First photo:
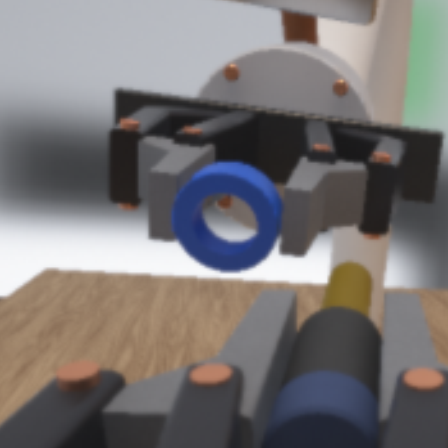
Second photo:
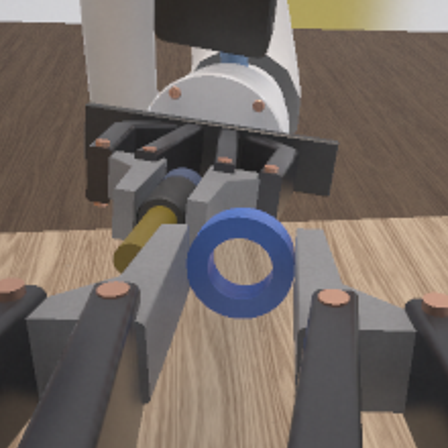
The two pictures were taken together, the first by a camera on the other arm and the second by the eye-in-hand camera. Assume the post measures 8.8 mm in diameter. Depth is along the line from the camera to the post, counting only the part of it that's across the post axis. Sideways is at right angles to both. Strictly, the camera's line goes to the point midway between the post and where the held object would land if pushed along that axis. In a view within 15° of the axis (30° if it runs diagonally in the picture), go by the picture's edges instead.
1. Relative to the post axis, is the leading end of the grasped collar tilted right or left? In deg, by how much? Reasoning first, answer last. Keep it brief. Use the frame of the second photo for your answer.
Leading end at [244, 256]
10 mm back along its center line: [238, 273]
If it were straight, that would be at [238, 276]
The difference has a component of 1.5 px left
At about 5.12 px/mm, that's 1.5 / 5.12 = 0.3 mm
Its tail end leans asin(0.3 / 10) = 2° that way, so its leading end points right
Final answer: right, 2°
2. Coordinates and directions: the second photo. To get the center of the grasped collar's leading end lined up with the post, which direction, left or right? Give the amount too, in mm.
left, 21.3 mm
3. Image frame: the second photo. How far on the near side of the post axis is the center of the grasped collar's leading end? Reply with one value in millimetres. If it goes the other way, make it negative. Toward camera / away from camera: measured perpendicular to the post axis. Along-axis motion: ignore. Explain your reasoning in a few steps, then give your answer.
The second photo: leading end at [244, 256], post at [131, 261]
The first photo: leading end at [224, 224], post at [350, 282]
Let g be the gap along the axis, d the offset away from the second photo's camera, and s the offset to the right in the second photo
s ≈ 21.3 mm
In the second photo it looks -13.8 mm out along the axis: 0.49 g + 0.86 d - 0.14 s = -13.8
In the first photo it looks 7.2 mm out along the axis: 0.37 g - 0.82 d - 0.45 s = 7.2
Solving: g = 7.7 mm, d = -17.0 mm
Final answer: 17.0
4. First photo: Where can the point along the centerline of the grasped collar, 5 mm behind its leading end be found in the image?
[230, 216]
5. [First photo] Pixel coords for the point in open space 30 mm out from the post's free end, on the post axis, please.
[358, 236]
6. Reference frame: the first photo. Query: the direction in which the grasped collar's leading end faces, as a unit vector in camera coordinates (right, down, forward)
[-0.01, 0.42, -0.91]
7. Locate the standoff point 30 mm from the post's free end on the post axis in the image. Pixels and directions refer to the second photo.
[83, 328]
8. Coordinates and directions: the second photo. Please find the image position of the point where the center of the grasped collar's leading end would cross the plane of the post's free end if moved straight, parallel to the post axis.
[247, 242]
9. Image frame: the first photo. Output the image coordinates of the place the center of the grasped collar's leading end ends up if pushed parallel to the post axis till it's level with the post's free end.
[215, 236]
